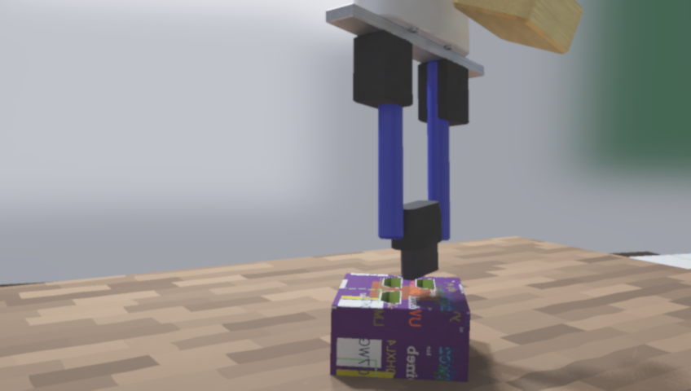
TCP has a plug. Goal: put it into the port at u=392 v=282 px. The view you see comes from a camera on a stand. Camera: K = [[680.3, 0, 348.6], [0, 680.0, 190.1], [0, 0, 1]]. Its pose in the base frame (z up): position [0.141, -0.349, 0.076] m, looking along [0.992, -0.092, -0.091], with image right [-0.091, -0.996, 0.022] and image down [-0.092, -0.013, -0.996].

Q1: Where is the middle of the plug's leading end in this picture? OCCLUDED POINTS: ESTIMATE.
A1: (418, 274)
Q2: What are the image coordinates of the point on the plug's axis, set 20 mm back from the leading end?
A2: (417, 234)
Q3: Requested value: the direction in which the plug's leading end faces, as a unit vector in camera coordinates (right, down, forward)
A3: [0.04, 0.99, 0.14]
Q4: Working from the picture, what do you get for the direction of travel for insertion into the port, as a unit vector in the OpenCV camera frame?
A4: [-0.02, 1.00, 0.09]
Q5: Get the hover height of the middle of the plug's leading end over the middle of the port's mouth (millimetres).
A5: 10 mm
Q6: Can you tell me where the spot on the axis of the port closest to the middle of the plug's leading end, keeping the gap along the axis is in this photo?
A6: (392, 264)
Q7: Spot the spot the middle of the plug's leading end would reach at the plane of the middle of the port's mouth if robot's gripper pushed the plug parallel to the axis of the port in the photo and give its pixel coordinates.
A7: (417, 293)
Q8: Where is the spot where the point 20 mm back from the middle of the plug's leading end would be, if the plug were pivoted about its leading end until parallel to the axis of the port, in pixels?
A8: (419, 234)
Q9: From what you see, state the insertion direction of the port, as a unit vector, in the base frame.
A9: [0.00, 0.00, -1.00]
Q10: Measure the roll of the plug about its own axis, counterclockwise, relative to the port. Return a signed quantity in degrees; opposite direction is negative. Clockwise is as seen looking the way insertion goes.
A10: -34
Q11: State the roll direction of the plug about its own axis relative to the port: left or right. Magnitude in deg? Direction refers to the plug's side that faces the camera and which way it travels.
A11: left, 34°
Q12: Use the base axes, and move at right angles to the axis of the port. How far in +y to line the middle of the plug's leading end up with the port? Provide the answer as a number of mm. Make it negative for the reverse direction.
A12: 9
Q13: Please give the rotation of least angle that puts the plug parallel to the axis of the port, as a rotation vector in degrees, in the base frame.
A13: [4, 2, 0]
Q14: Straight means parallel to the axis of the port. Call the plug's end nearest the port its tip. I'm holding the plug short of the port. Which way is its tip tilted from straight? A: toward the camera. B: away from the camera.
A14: B
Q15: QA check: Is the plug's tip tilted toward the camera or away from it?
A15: The tip is tilted 3° away from the camera.
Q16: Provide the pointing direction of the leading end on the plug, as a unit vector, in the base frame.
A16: [0.04, -0.07, -1.00]
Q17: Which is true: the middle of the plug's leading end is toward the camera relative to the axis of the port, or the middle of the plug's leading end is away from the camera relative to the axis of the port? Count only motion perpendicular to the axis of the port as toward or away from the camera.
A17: toward
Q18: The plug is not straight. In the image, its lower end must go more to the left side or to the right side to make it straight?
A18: left
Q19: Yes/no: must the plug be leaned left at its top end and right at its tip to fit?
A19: no
